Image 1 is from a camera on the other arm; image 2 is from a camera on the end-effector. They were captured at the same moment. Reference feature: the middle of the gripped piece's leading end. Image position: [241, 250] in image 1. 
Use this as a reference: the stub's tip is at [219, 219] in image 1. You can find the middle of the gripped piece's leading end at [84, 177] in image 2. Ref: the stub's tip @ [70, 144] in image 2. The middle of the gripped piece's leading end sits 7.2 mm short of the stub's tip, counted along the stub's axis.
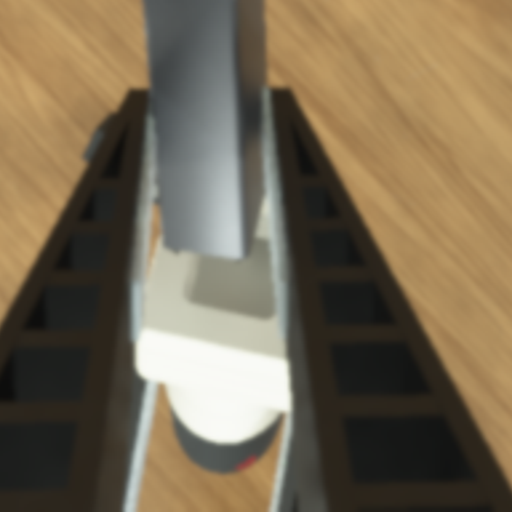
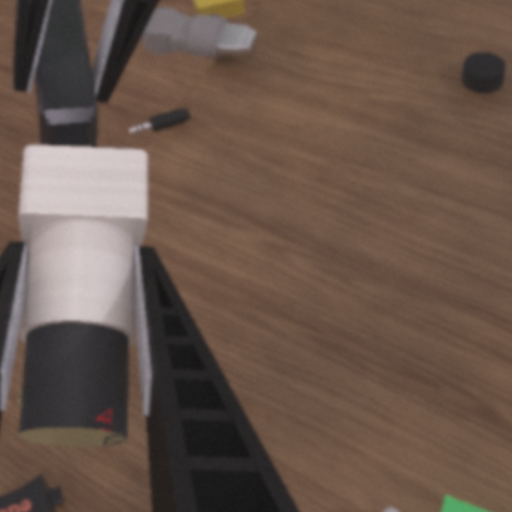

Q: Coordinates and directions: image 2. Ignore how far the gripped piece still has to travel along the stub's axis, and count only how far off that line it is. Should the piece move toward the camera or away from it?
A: toward

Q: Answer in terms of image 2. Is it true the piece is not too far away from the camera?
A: No
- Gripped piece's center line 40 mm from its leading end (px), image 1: [230, 379]
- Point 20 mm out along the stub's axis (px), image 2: [79, 224]

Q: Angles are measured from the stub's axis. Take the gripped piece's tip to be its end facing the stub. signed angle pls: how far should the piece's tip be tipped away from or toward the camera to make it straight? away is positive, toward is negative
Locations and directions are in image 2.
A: +15°

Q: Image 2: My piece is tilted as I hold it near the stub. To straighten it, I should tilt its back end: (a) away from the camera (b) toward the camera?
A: b
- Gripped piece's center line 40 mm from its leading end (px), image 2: [75, 388]
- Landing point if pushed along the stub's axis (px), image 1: [239, 210]
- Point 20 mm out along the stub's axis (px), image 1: [225, 329]

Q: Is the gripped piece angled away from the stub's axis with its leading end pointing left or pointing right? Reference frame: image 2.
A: Right

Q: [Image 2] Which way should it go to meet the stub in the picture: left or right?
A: Left

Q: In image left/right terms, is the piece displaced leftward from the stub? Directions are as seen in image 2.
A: No
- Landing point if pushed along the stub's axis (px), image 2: [81, 150]

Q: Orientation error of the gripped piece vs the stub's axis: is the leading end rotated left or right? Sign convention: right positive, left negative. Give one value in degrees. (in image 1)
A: +4
